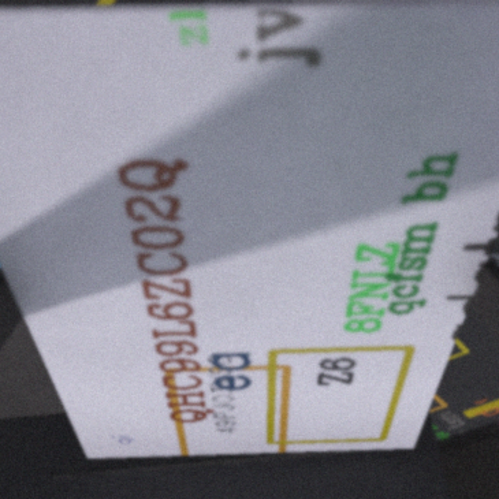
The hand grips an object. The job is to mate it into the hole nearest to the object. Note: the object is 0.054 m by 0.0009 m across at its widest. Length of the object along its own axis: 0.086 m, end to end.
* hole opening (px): [215, 460]
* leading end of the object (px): [251, 451]
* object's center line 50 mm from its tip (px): [247, 275]
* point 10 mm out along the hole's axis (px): [212, 435]
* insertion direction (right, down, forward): [-0.01, 0.53, 0.85]
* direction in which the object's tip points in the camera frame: [-0.01, 0.53, 0.85]
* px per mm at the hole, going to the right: 6.0
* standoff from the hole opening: 0.20 cm
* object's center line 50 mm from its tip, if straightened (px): [247, 275]
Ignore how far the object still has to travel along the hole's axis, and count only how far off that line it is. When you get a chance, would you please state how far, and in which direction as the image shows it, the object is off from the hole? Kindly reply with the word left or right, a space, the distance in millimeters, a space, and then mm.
right 6.1 mm
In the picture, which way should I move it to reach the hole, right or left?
left
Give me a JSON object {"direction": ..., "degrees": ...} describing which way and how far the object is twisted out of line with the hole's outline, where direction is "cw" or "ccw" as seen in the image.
{"direction": "cw", "degrees": 4}
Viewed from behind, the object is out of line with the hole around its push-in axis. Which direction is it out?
Clockwise
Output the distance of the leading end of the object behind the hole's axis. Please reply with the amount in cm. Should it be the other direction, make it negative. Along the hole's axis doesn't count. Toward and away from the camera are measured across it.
0.03
